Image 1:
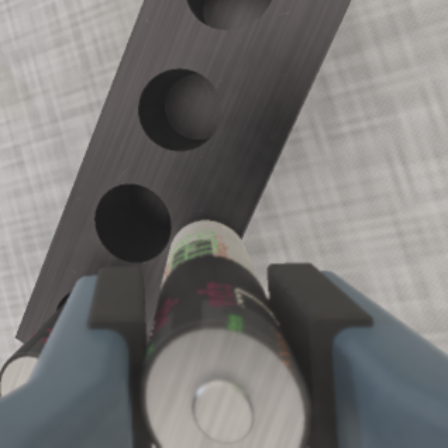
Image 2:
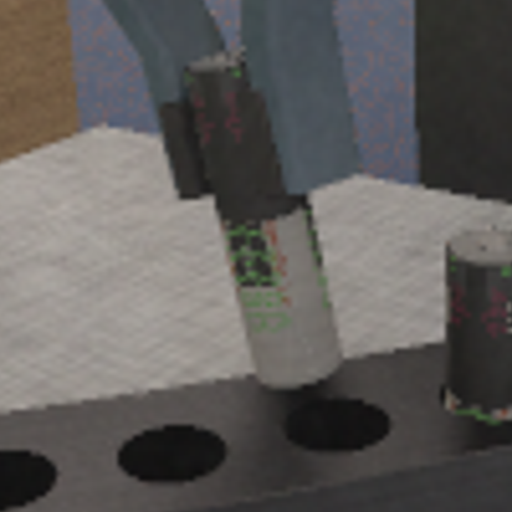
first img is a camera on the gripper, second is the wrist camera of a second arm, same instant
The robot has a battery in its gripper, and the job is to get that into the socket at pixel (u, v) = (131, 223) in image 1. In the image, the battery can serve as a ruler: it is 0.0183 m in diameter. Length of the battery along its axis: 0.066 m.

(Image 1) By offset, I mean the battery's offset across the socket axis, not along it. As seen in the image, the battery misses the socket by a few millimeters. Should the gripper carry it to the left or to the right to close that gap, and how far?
To the left, 19.6 mm
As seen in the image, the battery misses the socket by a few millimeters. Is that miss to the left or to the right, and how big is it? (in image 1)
To the right, 19.6 mm
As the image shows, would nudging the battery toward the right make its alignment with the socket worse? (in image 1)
Yes
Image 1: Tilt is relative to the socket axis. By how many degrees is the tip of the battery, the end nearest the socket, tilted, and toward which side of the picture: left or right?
8.1° to the left
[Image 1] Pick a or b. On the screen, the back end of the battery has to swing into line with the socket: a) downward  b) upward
a
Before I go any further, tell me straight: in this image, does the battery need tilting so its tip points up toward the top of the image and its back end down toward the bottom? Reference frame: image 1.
Yes
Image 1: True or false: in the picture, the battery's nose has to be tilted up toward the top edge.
True
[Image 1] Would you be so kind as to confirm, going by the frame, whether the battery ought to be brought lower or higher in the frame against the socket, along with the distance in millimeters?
Higher, 6.0 mm
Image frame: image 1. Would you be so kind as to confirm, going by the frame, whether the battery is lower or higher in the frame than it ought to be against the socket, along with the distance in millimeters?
Lower, 6.0 mm
